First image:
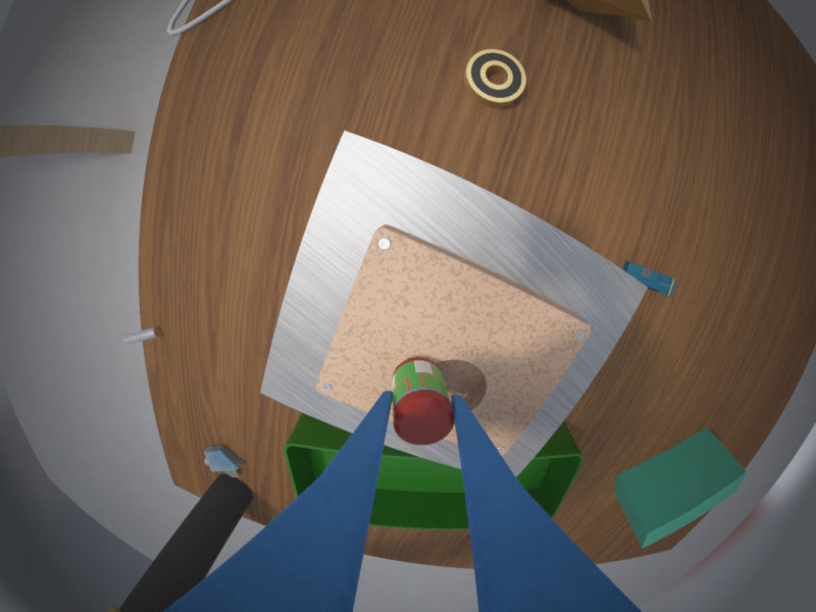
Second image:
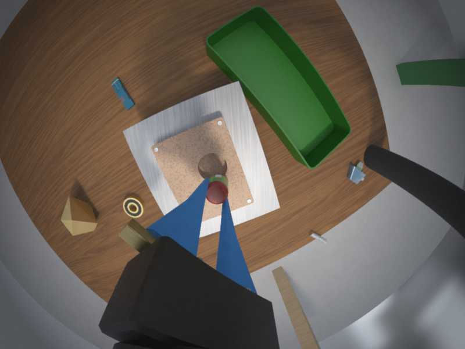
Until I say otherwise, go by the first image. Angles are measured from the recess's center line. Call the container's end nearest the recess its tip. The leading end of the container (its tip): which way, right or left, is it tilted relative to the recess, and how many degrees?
Left, 6.3°
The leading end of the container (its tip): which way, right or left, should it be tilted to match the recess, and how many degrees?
Right, 6.3°
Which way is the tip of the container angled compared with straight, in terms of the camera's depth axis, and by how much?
Away from the camera, 1.5°
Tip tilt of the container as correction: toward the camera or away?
As correction, the tip should be tilted 1.5° toward the camera.
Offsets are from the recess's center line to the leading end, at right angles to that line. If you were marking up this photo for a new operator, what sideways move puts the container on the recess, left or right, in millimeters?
Right, 15.9 mm
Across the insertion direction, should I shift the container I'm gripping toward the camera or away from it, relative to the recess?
I should shift it away from the camera.
